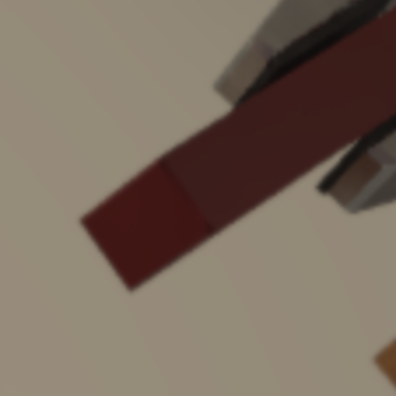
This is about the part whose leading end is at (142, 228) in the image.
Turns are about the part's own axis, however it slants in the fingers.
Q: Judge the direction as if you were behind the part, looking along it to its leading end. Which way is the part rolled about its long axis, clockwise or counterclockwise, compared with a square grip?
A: counterclockwise
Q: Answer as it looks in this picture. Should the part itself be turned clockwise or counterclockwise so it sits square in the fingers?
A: counterclockwise
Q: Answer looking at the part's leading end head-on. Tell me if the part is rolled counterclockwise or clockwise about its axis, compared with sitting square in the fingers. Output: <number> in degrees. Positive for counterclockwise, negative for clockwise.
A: -12.4
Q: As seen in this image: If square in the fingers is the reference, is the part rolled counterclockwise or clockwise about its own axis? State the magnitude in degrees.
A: clockwise, 12.4°
